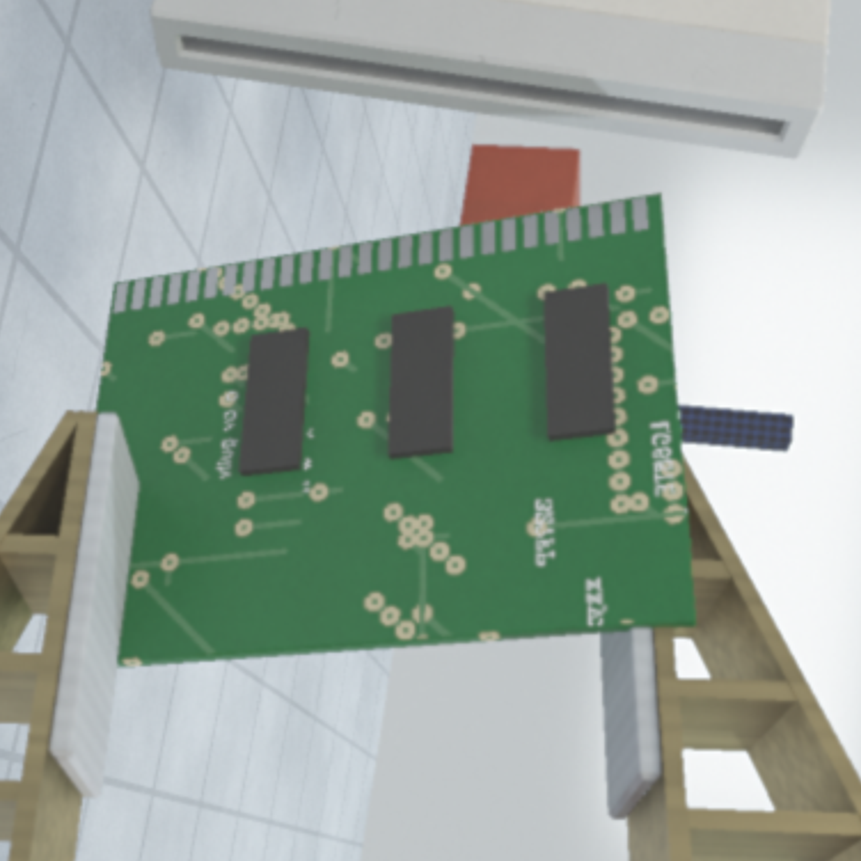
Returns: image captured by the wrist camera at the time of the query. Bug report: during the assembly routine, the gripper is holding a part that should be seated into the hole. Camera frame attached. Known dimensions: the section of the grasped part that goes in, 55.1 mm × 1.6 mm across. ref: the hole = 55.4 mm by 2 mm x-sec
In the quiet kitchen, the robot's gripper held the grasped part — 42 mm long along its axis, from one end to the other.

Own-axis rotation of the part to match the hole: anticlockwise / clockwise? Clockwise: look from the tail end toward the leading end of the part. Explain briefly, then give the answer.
Across its leading end, its midline runs from [124, 284] to [653, 198]
Matched to the hole, that would run from [99, 235] to [648, 253]
So it's rolled about 17° anticlockwise
=> clockwise

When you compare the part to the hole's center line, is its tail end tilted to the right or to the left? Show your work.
Leading end at [373, 244]
30 mm back along its center line: [361, 518]
If it were straight, that would be at [312, 521]
The difference has a component of 47.8 px to the right
At about 11.35 px/mm, that's 47.8 / 11.35 = 4.2 mm
Its tail end leans asin(4.2 / 30) = 8° that way, so its leading end points to the left
=> right

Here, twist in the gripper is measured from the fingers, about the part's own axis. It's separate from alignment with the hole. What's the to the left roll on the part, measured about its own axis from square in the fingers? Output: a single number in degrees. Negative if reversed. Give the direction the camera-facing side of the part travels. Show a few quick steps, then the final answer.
Across its leading end, its midline runs from [124, 284] to [653, 198]
Square in the fingers, that would run from [99, 235] to [648, 253]
So it's rolled about 17° to the left
=> 17

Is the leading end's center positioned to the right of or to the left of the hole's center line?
left

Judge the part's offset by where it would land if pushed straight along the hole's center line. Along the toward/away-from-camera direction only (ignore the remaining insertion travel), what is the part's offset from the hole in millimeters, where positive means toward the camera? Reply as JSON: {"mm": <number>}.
{"mm": -12.8}

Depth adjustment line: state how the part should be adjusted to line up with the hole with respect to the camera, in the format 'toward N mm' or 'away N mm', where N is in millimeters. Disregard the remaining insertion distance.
toward 12.8 mm

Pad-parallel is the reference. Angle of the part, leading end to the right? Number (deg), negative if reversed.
0

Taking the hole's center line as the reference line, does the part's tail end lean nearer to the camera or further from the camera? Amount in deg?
4° nearer

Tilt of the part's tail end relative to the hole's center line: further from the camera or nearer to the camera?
nearer

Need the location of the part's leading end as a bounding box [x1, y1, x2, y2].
[120, 192, 654, 289]

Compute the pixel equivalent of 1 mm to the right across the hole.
11.0

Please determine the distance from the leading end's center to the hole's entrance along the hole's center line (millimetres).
9.9

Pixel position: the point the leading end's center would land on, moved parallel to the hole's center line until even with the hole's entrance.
[390, 163]
